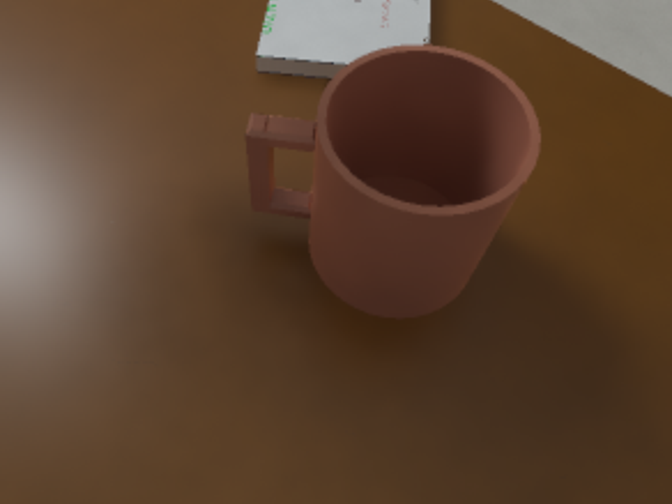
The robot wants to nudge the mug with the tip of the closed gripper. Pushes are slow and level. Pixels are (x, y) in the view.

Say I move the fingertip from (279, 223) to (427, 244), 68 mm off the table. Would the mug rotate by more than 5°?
Yes
